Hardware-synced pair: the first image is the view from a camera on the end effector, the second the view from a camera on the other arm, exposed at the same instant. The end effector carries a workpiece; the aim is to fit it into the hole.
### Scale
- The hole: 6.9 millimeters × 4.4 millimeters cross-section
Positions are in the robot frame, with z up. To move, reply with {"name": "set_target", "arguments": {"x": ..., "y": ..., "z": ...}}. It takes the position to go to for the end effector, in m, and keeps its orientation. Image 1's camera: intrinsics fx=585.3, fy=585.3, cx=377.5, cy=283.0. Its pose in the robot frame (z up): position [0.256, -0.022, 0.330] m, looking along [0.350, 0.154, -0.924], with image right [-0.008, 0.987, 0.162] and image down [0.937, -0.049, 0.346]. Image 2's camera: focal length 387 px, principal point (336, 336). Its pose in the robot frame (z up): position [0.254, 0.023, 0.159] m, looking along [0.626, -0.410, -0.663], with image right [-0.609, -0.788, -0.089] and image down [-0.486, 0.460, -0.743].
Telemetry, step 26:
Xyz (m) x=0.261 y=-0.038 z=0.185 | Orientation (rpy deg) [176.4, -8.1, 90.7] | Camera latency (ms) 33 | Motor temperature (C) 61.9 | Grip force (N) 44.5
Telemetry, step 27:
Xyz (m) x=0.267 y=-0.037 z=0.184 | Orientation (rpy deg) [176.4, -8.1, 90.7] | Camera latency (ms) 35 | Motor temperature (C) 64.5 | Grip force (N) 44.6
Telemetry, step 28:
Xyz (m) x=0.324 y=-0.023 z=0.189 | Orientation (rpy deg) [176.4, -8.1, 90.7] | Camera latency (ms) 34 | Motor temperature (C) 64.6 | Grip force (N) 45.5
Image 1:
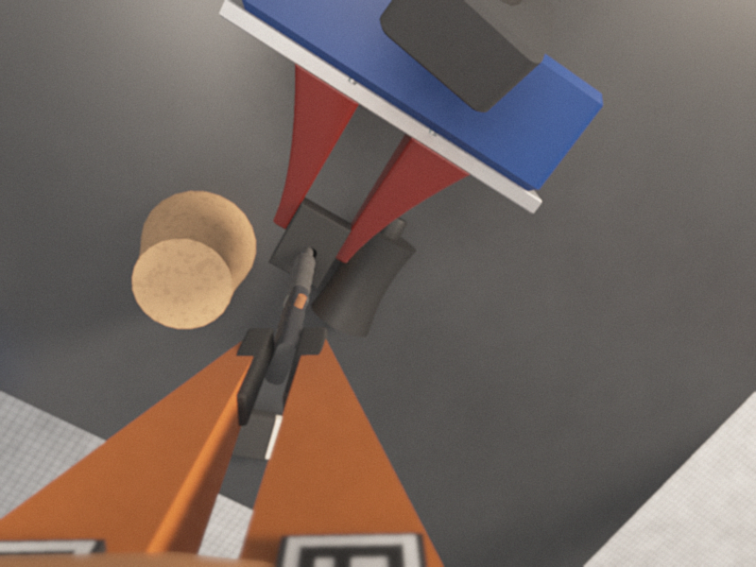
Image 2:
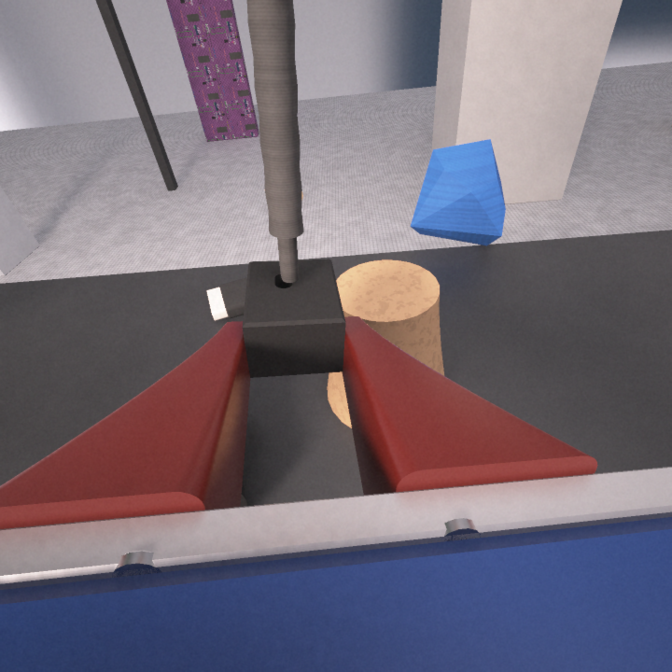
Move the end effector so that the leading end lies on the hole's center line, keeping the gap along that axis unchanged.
{"name": "set_target", "arguments": {"x": 0.325, "y": -0.022, "z": 0.189}}
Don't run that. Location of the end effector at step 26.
x=0.261 y=-0.038 z=0.185
